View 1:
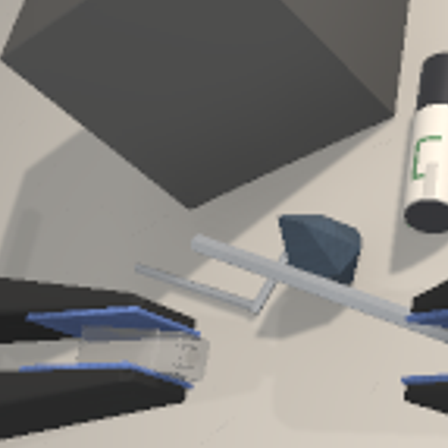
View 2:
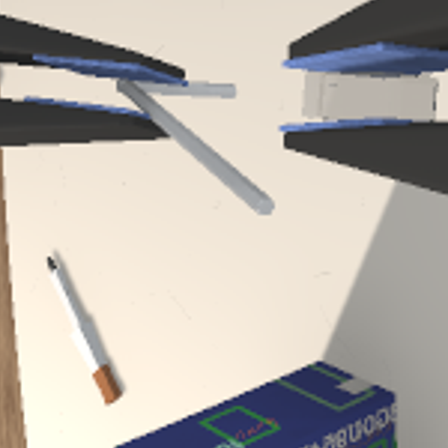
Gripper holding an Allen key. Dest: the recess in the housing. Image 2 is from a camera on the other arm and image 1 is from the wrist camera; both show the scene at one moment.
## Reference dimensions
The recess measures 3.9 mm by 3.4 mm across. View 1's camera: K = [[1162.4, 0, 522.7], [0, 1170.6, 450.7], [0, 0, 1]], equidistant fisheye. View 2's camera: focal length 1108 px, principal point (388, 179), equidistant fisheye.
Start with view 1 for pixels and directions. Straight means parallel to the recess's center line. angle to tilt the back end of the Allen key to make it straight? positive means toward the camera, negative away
-3°
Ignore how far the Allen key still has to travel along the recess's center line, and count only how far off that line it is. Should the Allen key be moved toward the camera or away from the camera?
away from the camera
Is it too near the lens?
Yes
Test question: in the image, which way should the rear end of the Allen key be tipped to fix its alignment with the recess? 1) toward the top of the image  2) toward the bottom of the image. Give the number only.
1
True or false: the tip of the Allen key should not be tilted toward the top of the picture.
True
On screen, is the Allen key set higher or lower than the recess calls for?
higher
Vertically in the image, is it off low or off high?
High
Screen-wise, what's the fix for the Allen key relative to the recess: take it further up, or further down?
Take it further down on the screen.
